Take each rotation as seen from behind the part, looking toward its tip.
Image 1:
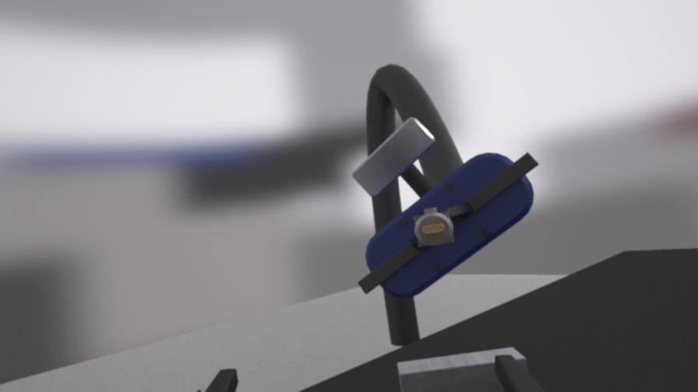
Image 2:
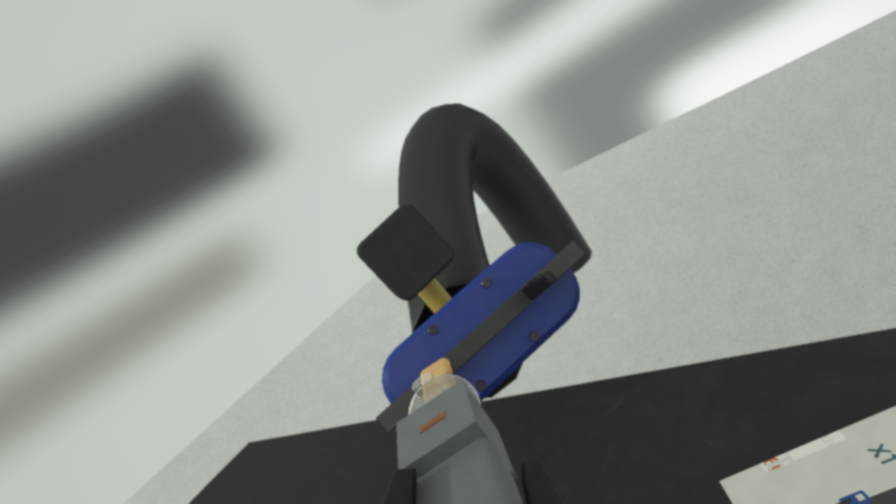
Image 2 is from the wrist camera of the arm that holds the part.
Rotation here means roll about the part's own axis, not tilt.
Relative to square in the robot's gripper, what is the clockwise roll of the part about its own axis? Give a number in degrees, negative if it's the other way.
-29.3
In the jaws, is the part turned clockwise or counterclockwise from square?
Counterclockwise
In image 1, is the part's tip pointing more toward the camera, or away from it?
Toward
